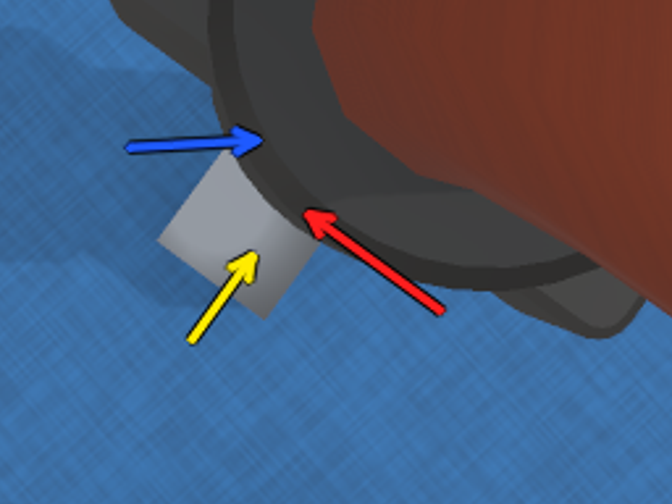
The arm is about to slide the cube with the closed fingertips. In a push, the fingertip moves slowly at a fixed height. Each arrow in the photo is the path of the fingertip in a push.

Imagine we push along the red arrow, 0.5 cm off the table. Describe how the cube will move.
It slides, and turns counterclockwise by about 15° (seen from above).
